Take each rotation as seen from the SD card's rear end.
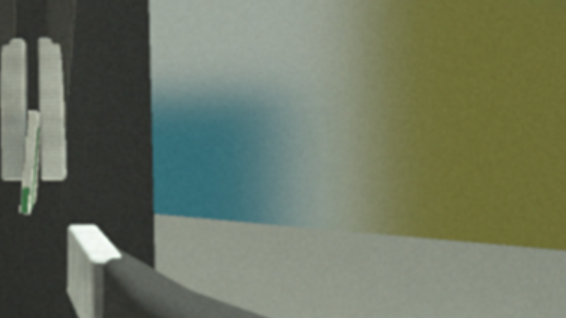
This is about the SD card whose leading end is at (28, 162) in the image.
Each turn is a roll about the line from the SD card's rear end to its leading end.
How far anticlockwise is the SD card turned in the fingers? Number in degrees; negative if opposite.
6
